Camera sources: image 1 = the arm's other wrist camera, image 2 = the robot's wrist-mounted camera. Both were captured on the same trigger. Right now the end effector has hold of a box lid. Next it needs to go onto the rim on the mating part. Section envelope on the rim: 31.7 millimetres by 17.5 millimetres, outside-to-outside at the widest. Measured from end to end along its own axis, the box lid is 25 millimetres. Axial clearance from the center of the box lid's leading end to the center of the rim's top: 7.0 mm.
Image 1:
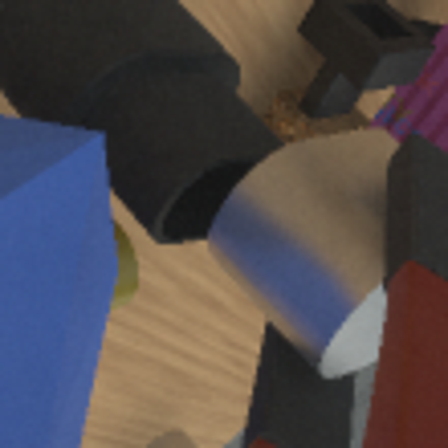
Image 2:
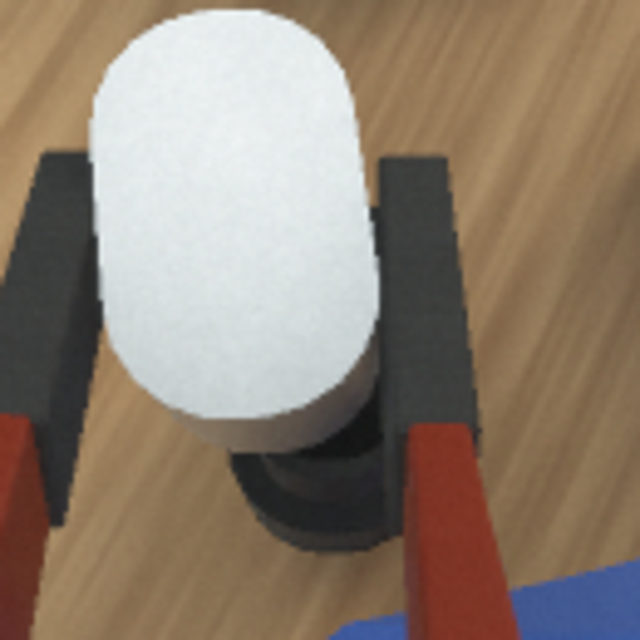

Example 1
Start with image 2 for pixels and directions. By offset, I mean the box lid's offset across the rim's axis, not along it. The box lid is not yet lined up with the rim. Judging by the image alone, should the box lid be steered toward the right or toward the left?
Toward the right

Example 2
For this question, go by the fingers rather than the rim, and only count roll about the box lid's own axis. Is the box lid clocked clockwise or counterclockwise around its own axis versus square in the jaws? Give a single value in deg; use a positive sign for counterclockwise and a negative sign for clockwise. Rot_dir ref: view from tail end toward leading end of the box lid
7.4

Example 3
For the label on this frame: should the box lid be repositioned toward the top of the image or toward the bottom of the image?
Bottom

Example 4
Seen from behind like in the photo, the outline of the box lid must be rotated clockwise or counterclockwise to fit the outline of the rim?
clockwise

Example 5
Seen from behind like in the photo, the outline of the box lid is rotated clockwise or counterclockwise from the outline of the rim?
counterclockwise

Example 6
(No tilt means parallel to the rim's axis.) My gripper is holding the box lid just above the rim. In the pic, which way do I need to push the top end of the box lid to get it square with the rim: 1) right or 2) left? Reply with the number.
1

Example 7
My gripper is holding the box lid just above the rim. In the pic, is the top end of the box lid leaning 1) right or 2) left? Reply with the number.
2
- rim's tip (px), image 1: (230, 199)
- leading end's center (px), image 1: (303, 193)
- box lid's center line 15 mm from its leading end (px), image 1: (370, 260)
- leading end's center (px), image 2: (256, 273)
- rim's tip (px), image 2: (328, 334)
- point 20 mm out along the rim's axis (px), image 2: (323, 283)
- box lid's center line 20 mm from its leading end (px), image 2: (235, 220)
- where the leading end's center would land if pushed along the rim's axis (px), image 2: (260, 291)
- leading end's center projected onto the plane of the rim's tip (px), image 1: (273, 162)
